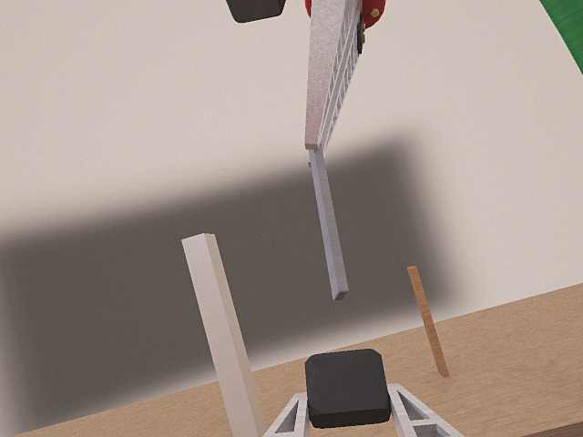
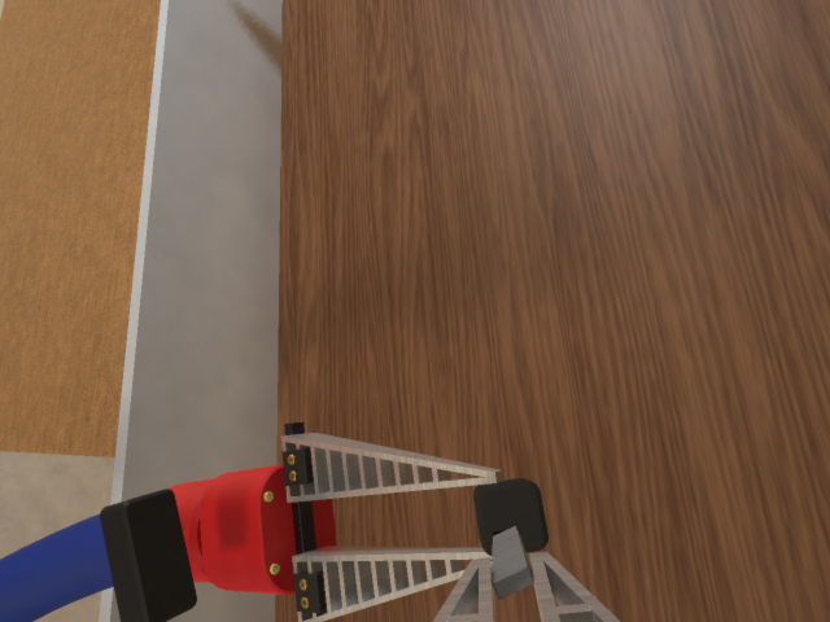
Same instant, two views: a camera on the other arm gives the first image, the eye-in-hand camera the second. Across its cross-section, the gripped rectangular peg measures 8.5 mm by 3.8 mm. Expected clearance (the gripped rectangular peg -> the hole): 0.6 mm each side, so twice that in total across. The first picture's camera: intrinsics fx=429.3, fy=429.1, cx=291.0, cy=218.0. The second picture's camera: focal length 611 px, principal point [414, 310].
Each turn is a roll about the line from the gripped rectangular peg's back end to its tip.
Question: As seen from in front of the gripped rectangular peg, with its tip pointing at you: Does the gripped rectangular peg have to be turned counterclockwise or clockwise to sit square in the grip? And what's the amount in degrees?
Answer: Counterclockwise, 18°
